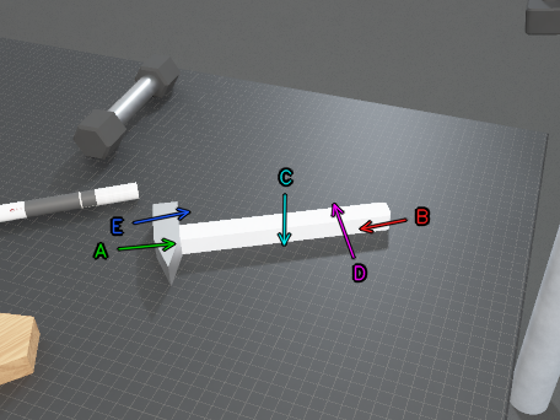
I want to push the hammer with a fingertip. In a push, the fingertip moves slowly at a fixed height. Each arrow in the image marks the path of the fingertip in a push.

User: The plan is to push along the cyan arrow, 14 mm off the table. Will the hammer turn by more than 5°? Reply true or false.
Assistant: true
